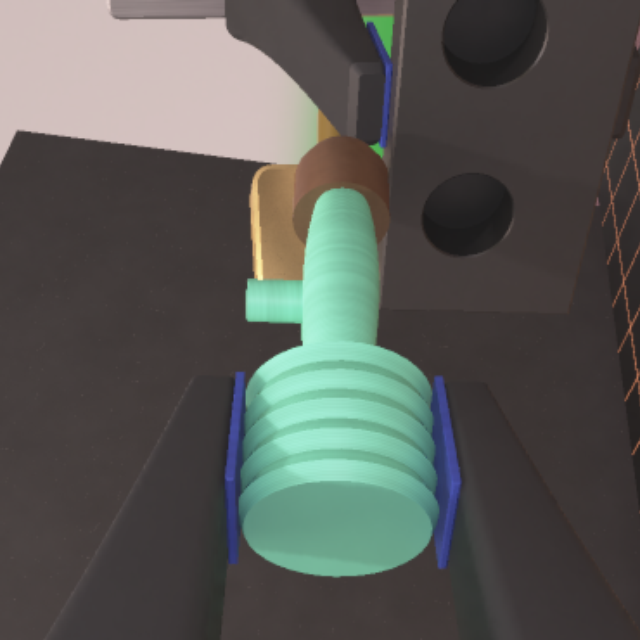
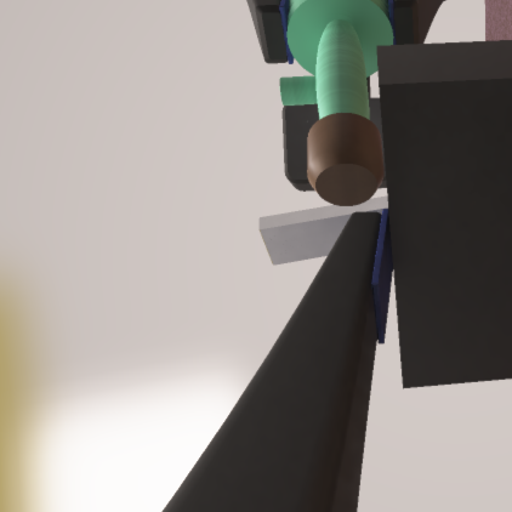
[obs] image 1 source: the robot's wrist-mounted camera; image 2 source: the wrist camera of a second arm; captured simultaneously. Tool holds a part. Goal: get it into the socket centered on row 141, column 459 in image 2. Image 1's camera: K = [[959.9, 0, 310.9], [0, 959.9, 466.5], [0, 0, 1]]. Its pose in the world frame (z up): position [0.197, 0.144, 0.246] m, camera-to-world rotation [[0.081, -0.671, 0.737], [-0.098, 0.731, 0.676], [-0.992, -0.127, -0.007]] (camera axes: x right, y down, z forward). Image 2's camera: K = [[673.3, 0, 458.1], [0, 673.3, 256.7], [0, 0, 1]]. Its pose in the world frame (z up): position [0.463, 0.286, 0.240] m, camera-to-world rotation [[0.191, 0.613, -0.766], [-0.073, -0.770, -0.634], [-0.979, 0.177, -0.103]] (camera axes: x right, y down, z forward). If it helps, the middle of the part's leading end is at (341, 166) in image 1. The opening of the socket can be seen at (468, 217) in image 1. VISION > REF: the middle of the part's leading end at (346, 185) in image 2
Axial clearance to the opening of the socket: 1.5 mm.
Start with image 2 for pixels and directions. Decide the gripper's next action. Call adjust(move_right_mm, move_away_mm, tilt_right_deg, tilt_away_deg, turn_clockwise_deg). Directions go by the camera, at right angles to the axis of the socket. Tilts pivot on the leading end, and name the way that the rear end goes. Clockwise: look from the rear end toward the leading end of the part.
adjust(22.6, -8.6, 1, 13, 0)
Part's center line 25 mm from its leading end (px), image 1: (340, 275)
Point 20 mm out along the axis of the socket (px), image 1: (482, 278)
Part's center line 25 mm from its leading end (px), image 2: (343, 104)
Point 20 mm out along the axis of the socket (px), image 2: (448, 95)
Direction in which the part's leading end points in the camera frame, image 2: [0.13, 0.78, -0.61]
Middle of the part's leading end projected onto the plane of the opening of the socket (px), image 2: (346, 190)
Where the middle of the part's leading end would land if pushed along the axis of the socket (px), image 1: (341, 162)
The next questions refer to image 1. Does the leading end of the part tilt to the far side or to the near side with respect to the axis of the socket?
Near side
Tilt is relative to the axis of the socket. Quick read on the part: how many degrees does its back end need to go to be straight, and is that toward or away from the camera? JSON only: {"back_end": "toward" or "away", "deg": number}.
{"back_end": "toward", "deg": 13}
